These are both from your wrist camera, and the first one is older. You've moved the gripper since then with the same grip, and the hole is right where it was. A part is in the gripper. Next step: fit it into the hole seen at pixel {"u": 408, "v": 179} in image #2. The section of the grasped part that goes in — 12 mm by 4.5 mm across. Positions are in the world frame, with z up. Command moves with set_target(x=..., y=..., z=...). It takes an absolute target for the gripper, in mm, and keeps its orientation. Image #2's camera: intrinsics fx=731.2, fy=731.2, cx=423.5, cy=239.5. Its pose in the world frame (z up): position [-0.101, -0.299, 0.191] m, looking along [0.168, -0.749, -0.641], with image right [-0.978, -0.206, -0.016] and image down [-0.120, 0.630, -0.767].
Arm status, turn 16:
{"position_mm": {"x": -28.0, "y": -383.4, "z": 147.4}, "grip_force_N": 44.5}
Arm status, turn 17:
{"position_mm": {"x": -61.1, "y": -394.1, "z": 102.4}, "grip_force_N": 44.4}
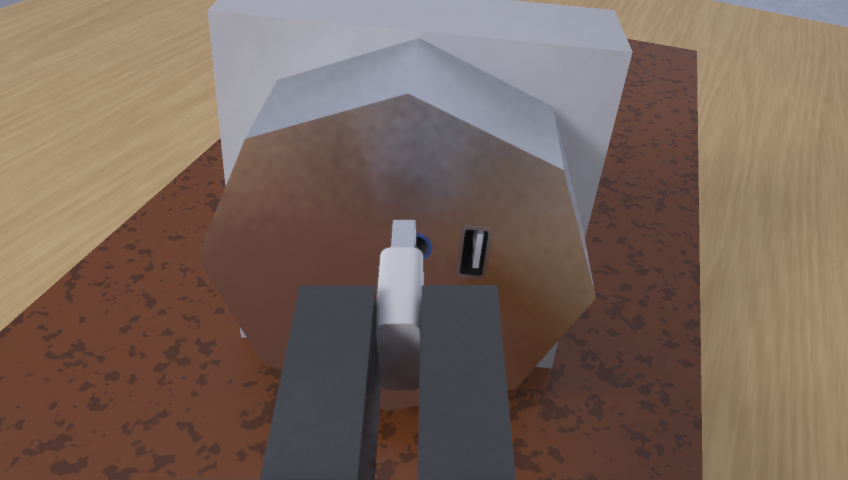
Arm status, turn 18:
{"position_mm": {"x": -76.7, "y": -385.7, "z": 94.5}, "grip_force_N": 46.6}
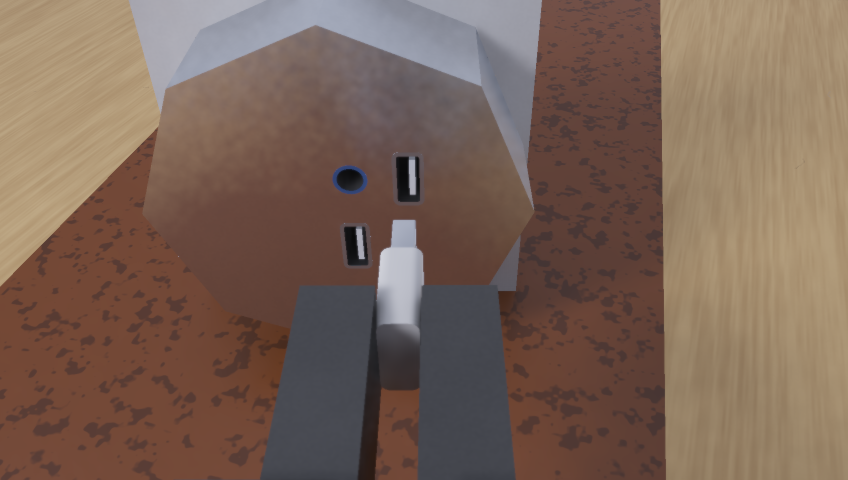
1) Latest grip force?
46.6 N
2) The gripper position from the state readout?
{"x": -76.7, "y": -385.7, "z": 94.5}
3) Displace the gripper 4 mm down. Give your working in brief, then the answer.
Now at {"x": -76.7, "y": -385.7, "z": 94.5}
Move by {"x": 0.0, "y": 0.0, "z": -4.0}
x: -76.7 + 0.0 = -76.7
y: -385.7 + 0.0 = -385.7
z: 94.5 - 4.0 = 90.5
Final answer: set_target(x=-76.7, y=-385.7, z=90.5)
